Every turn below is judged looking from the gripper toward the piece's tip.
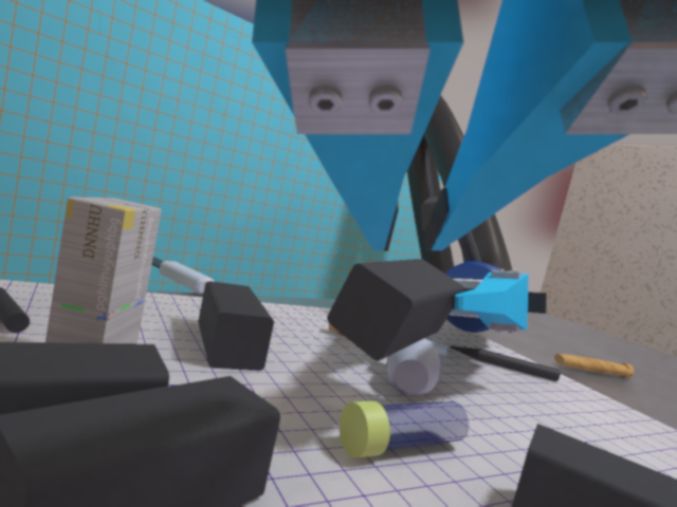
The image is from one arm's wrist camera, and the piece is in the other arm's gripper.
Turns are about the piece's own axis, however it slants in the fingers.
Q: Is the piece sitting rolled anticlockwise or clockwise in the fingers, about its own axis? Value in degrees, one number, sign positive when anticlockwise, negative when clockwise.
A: 30
